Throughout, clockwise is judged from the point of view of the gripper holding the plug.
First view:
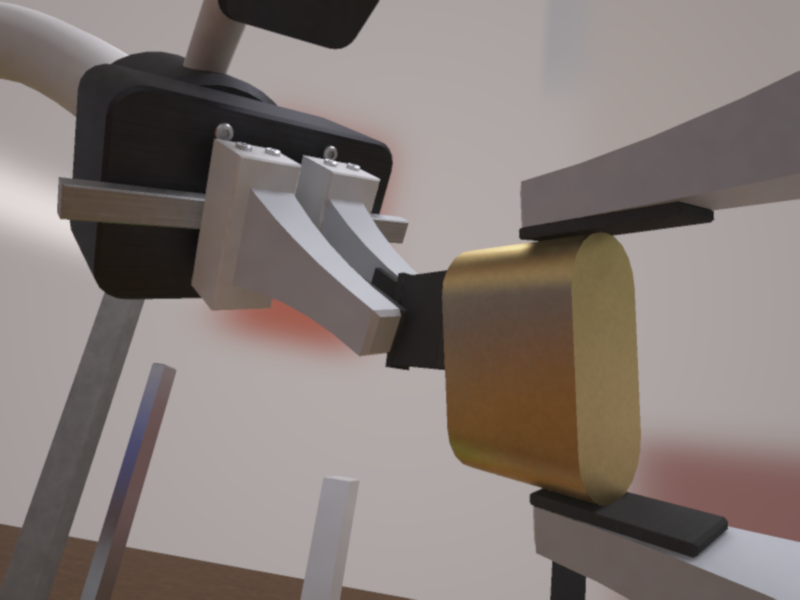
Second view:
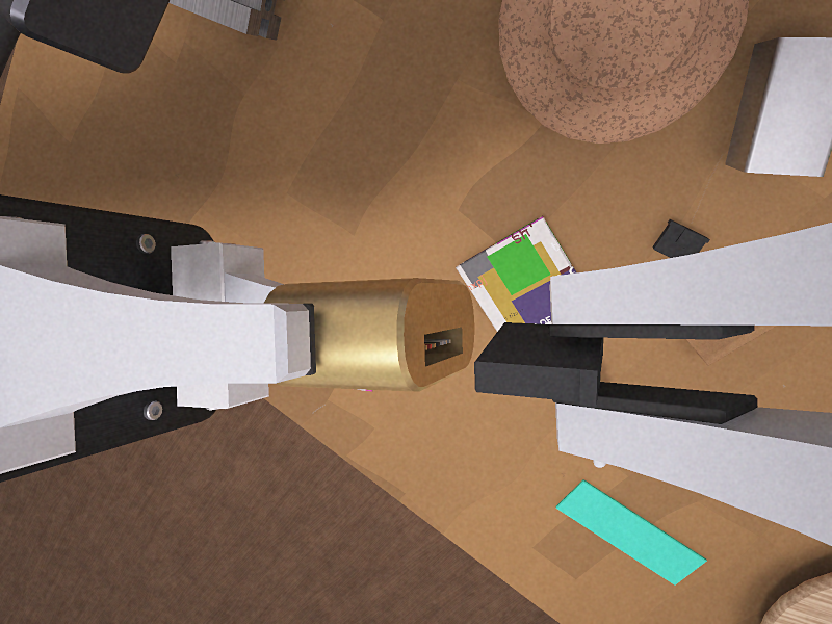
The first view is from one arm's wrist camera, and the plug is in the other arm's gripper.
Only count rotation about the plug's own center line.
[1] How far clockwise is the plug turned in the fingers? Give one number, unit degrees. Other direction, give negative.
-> -13

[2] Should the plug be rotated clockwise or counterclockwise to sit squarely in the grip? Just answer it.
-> clockwise
